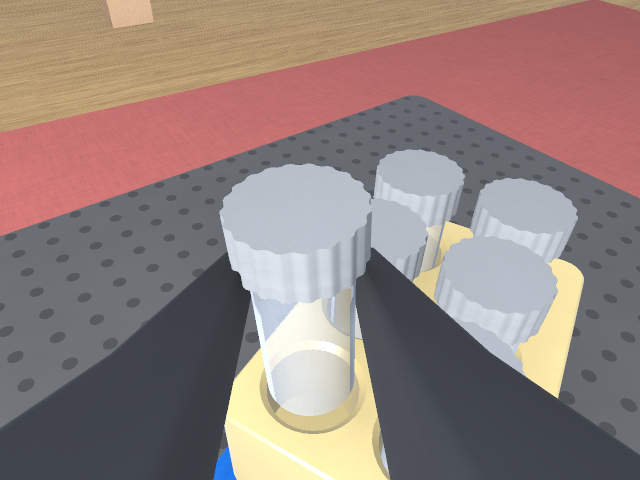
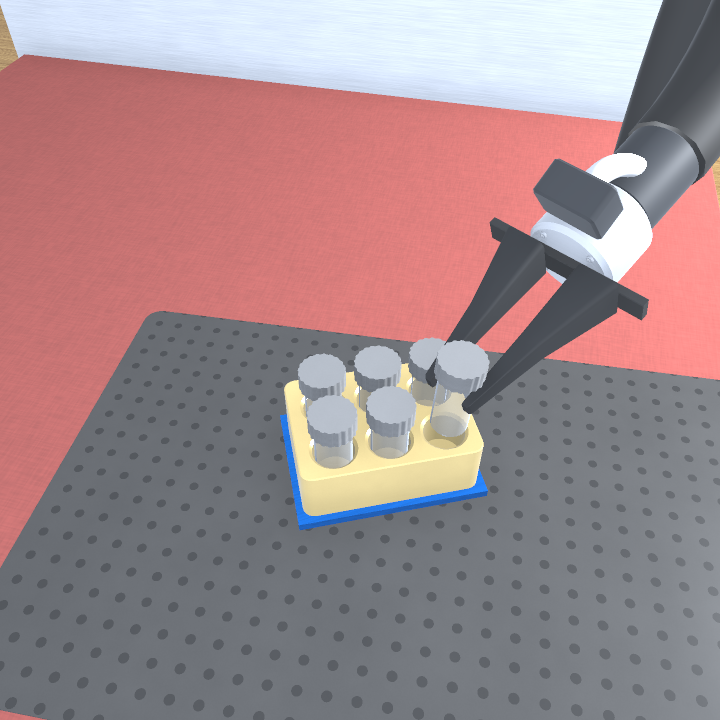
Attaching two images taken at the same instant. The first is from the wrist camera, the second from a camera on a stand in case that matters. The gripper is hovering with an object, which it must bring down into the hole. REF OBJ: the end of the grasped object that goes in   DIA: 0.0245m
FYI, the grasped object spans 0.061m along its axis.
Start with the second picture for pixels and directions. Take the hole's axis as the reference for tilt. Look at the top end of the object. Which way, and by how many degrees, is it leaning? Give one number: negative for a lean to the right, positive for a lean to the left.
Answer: -3°
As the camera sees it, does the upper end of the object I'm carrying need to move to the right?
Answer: No
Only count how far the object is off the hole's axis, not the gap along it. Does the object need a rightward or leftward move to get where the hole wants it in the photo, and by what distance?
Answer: Leftward, 2.0 mm
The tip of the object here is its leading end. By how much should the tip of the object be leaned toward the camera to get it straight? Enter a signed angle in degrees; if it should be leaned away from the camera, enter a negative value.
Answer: 2°
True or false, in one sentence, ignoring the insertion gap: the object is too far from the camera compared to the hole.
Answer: True, it is too far from the camera.
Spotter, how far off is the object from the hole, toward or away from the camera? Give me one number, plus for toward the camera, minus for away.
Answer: -1.5 mm
